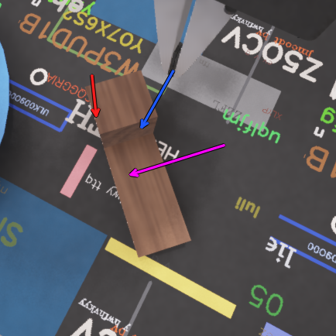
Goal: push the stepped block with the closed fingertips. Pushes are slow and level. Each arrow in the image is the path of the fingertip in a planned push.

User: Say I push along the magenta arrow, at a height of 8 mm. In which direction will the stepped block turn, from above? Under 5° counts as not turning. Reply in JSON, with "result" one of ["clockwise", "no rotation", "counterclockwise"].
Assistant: {"result": "clockwise"}
